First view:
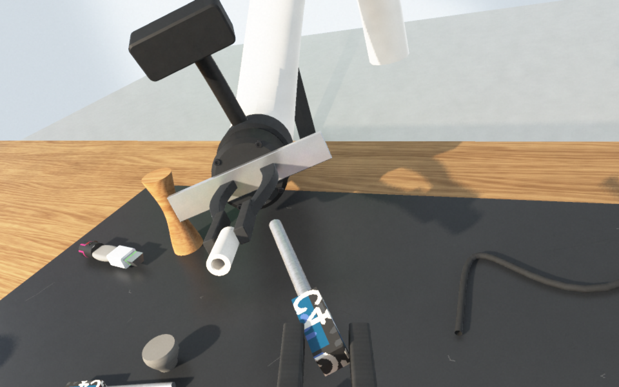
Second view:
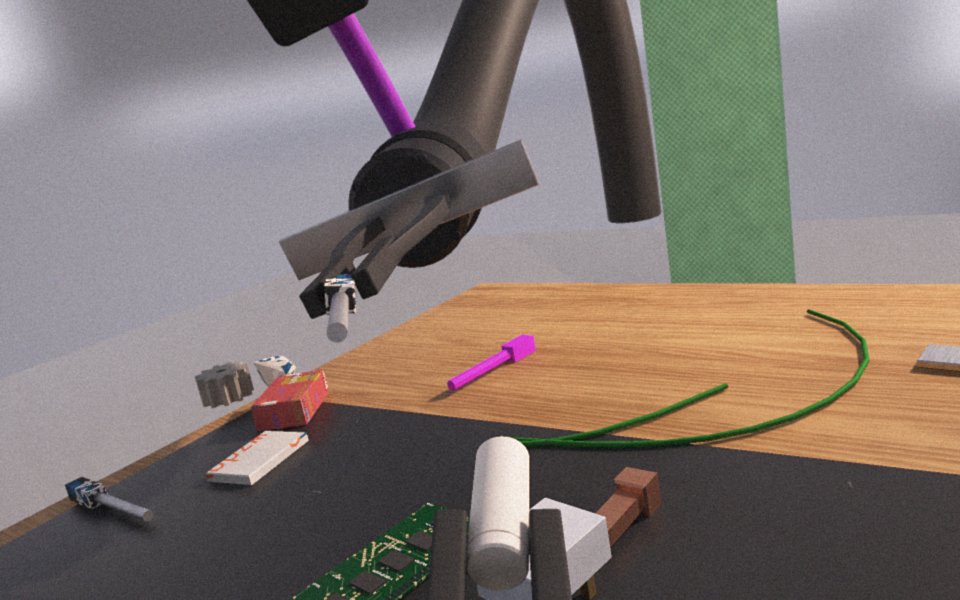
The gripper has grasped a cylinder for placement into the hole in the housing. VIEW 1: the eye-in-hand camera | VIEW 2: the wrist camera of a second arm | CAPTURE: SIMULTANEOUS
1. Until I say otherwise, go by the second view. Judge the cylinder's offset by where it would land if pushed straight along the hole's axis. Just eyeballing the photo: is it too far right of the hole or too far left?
It's too far left.

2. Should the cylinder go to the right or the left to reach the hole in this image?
The right

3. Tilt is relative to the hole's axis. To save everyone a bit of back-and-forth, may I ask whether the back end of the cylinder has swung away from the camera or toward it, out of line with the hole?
Away

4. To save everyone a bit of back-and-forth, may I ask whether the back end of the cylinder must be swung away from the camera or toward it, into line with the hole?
Toward

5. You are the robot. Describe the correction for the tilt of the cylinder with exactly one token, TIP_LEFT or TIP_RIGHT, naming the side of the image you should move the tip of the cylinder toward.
TIP_LEFT

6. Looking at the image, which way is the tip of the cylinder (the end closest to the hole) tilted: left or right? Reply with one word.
right

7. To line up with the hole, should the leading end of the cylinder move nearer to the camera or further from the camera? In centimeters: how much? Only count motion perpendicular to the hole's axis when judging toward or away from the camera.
Further, 0.6 cm

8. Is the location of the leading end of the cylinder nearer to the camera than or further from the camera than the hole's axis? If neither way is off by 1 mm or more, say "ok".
Nearer
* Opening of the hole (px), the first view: (218, 264)
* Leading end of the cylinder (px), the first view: (275, 224)
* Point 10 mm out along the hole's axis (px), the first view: (214, 275)
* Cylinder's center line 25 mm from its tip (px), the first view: (290, 260)
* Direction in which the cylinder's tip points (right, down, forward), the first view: [-0.29, -0.47, 0.83]
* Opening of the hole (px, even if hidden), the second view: (502, 458)
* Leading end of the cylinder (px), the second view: (336, 332)
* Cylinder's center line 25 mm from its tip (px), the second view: (338, 313)
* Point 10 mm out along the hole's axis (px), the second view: (503, 431)
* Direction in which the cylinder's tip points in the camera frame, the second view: [0.16, 0.17, -0.97]
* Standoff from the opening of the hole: 2.5 cm
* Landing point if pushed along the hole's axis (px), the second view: (310, 387)
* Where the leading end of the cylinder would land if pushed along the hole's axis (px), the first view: (280, 202)

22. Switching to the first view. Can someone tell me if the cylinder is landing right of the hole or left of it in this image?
It's landing right of it.
